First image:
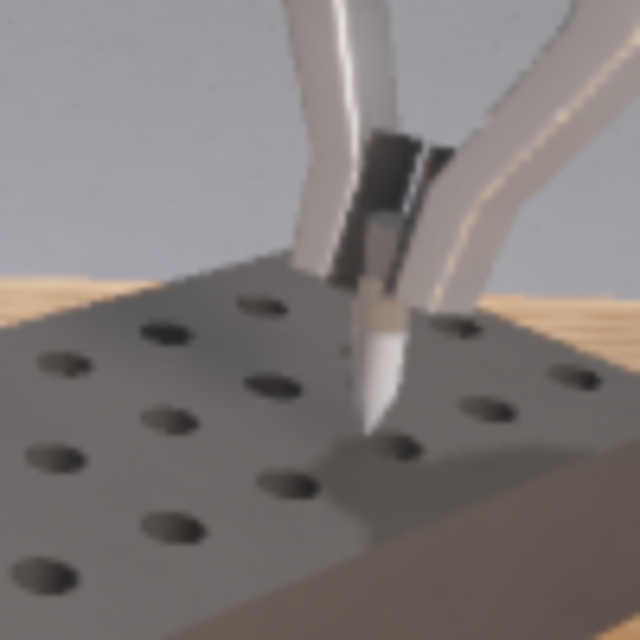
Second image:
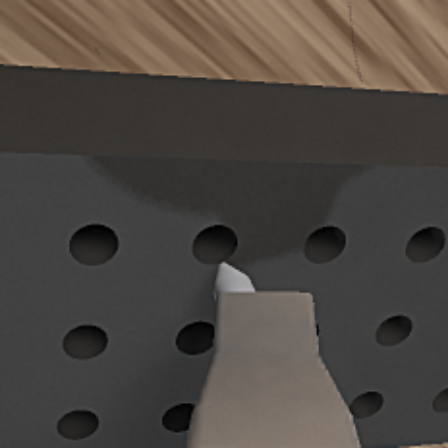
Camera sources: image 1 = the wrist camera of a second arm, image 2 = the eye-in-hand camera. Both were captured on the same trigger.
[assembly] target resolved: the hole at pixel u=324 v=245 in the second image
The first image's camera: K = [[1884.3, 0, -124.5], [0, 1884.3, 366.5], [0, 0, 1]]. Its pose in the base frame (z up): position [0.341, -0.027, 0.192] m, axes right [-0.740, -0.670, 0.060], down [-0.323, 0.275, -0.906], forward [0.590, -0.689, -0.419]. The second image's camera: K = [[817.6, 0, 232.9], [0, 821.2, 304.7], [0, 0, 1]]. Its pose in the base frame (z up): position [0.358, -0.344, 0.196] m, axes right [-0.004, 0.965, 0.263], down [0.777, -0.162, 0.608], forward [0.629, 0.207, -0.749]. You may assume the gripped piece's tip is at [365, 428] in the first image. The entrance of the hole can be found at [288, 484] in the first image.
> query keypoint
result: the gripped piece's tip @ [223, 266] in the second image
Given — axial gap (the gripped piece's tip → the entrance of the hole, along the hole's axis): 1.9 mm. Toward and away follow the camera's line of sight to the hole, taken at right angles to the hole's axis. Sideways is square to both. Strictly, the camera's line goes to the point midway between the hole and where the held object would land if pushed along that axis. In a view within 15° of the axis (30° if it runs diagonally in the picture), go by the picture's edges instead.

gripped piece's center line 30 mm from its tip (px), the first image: [388, 265]
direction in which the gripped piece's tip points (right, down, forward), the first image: [-0.02, 0.92, 0.40]
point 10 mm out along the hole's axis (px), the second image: [340, 269]
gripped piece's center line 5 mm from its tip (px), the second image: [228, 280]
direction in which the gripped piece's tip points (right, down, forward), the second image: [-0.27, -0.64, 0.72]
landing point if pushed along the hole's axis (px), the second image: [220, 261]
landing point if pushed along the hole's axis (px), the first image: [363, 438]

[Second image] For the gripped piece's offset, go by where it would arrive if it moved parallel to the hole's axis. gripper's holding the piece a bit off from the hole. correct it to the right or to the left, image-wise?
to the right

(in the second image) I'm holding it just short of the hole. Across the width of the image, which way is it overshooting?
To the left.

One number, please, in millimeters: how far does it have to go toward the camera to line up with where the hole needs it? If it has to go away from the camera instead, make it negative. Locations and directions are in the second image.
-10 mm

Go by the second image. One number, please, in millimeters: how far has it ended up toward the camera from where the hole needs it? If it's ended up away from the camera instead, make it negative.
+10 mm
